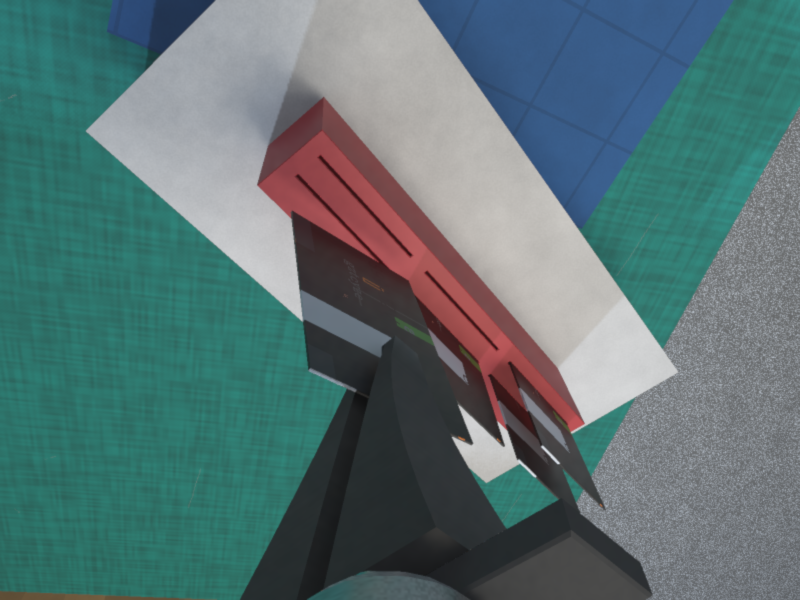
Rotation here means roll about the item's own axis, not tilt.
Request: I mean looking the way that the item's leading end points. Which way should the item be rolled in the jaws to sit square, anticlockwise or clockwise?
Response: Clockwise
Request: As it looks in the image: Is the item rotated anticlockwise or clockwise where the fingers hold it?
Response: Anticlockwise
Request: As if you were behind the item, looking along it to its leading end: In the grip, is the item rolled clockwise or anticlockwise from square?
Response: Anticlockwise
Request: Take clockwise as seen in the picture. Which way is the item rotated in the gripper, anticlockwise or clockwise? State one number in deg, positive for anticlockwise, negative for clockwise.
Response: +6.6
